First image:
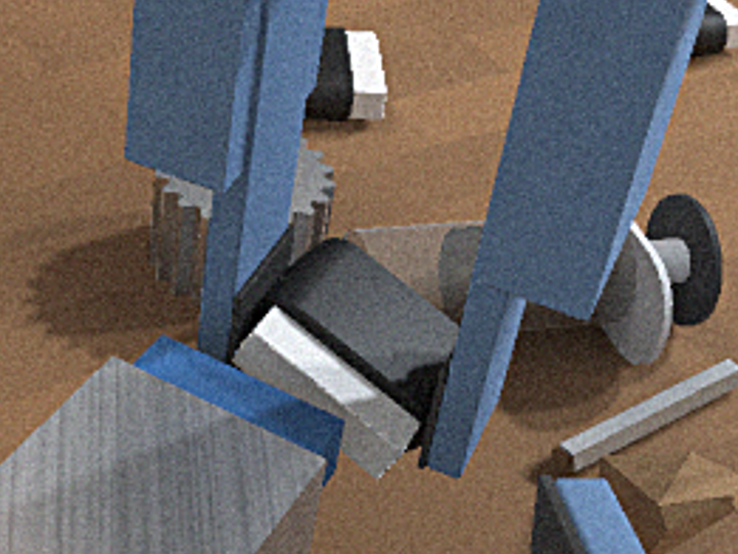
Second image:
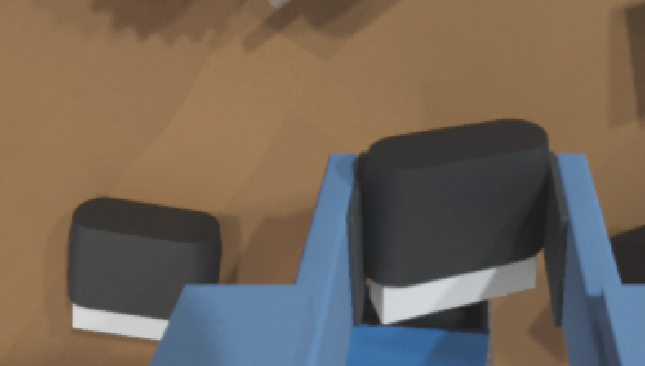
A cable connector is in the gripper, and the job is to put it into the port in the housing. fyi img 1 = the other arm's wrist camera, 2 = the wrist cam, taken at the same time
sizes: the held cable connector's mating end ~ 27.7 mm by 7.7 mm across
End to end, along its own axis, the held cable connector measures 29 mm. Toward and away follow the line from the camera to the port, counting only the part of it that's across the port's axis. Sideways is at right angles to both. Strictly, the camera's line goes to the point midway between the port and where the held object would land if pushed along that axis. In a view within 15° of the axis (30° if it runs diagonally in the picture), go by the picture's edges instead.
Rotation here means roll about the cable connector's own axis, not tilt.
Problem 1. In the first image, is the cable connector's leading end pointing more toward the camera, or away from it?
toward
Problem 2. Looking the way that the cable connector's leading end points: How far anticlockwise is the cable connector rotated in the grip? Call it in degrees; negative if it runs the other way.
22
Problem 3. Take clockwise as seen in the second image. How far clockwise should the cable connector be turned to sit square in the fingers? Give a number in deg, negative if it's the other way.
22
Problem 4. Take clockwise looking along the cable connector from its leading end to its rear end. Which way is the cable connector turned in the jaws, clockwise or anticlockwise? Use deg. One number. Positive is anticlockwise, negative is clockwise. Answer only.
-22
